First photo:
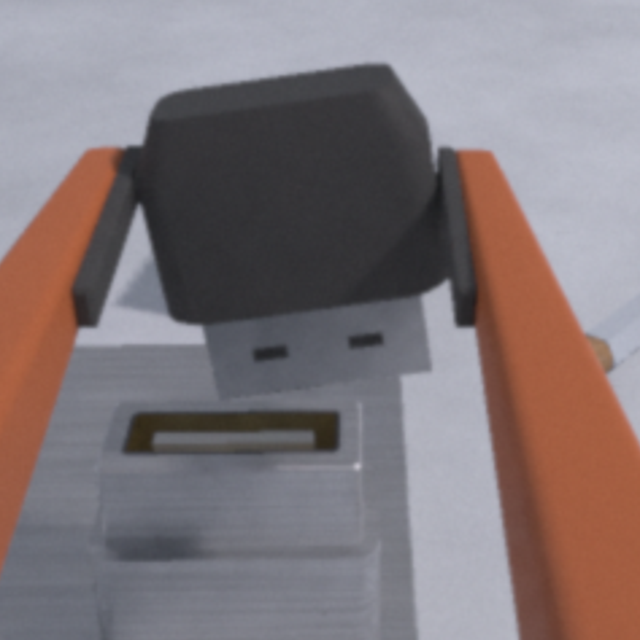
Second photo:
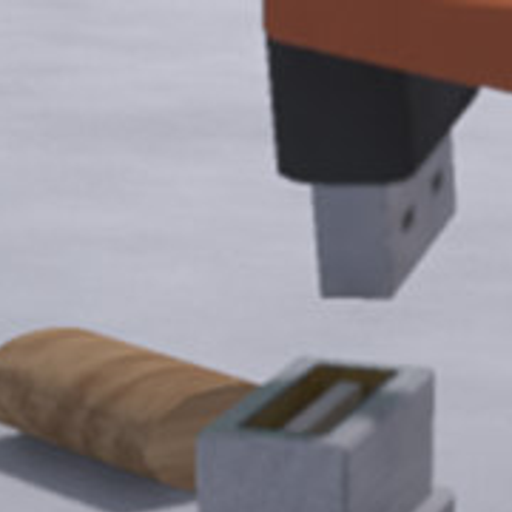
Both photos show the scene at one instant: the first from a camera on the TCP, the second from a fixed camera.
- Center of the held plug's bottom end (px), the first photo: (326, 371)
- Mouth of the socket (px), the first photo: (233, 432)
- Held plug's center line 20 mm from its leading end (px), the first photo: (294, 202)
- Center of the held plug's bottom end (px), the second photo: (390, 255)
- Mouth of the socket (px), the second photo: (321, 398)
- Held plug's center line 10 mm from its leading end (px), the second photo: (382, 141)
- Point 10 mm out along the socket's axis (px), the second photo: (322, 280)
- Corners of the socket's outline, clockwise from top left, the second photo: (240, 427), (320, 364), (396, 371), (322, 435)
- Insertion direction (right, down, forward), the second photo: [-0.04, 0.92, 0.39]
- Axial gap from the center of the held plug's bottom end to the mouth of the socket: 10 mm
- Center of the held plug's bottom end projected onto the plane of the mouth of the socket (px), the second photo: (388, 372)
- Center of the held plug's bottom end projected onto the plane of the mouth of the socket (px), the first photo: (328, 447)
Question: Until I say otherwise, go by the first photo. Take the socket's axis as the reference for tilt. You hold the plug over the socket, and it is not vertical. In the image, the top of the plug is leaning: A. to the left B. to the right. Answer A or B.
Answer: A
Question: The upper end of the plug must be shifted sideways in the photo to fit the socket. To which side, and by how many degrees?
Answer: Right, 8.1°
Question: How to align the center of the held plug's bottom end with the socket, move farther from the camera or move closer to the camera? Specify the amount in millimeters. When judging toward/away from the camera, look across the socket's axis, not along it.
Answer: 4 mm farther
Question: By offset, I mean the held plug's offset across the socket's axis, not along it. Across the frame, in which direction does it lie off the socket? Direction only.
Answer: right
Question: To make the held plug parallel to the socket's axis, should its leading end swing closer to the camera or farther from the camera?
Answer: Farther
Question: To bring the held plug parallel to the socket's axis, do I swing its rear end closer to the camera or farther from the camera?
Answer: Closer
